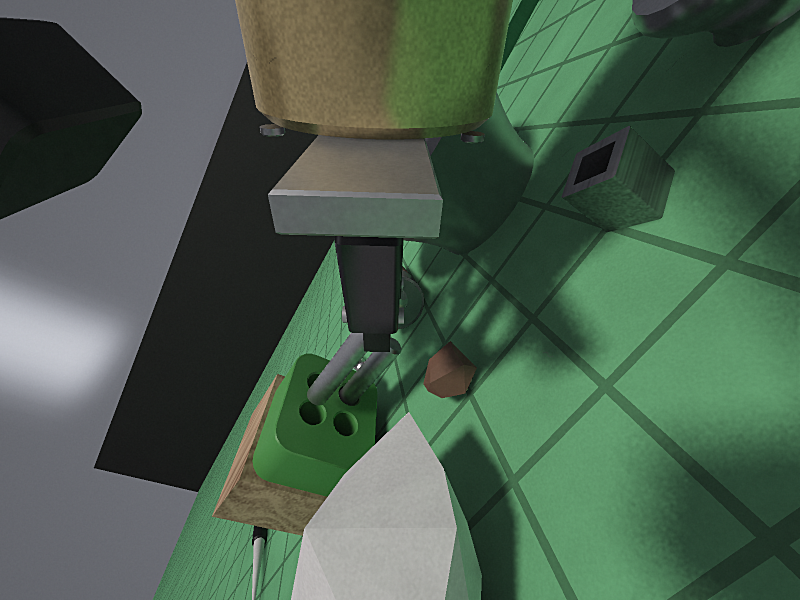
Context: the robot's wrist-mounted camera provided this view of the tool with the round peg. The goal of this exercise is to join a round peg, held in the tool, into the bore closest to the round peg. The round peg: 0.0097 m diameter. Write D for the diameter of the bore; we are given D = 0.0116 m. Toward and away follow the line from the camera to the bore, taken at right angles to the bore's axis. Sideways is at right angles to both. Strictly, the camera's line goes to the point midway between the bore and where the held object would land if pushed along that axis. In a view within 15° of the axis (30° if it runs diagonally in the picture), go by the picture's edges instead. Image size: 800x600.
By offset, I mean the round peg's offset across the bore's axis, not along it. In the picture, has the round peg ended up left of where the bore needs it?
Yes
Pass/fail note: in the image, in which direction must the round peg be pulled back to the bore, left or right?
Right
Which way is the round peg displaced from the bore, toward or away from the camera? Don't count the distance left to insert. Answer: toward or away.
away
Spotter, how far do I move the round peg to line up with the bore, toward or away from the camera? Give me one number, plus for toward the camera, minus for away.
+3.6 mm
